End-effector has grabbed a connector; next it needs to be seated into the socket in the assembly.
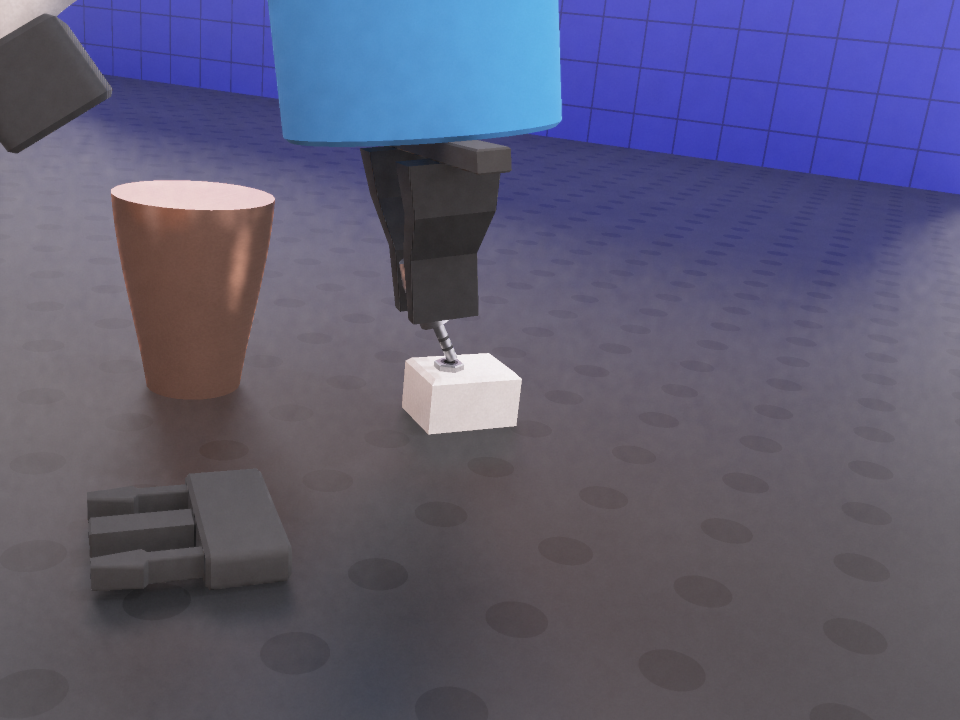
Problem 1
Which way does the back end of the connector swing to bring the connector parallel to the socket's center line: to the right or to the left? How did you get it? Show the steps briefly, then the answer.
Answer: Bottom at [452, 360]
10 mm back along its center line: [440, 332]
If it were straight, that would be at [455, 330]
The difference has a component of 14.3 px to the left
At about 3.21 px/mm, that's 14.3 / 3.21 = 4.5 mm
Its back end leans asin(4.5 / 10) = 27° that way, so its bottom points to the right
Final answer: right
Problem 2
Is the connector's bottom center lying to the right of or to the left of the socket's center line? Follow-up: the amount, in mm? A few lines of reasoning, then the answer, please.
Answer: Bottom at [452, 360], socket at [449, 361]
Gap along the axis ≈ 0.7 mm
Pushed straight in, it lands at [452, 362]
Its miss has a component of 3.3 px to the right
Scale that way ≈ 3.17 px/mm
Offset = 3.3 / 3.17 = 1.0 mm
Final answer: 1.0 mm right
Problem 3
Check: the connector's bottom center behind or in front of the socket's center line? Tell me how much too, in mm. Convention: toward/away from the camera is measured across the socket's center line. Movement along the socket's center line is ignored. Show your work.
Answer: Bottom at [452, 360], socket at [449, 361]
Gap along the axis ≈ 0.7 mm
Pushed straight in, it lands at [452, 362]
Its miss has a component of 0.1 px toward the viewer
Scale that way ≈ 1.04 px/mm
Offset = 0.1 / 1.04 = 0.1 mm
Final answer: 0.1 mm in front
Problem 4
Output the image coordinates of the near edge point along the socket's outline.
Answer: [449, 363]
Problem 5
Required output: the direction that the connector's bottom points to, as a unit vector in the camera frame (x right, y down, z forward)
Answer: [0.36, 0.86, 0.37]
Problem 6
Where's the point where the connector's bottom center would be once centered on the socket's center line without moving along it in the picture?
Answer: [449, 359]
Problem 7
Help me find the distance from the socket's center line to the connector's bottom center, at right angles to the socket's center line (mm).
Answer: 1.1
